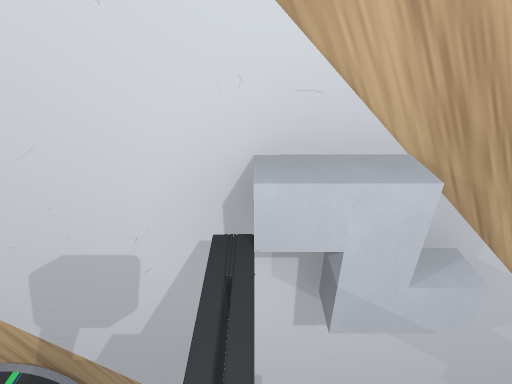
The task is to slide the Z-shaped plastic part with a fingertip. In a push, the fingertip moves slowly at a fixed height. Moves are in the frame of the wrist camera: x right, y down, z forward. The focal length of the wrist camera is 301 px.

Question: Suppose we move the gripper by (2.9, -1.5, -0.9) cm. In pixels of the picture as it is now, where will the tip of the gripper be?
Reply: (306, 220)

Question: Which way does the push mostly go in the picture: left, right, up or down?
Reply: right

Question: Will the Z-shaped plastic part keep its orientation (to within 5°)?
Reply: No
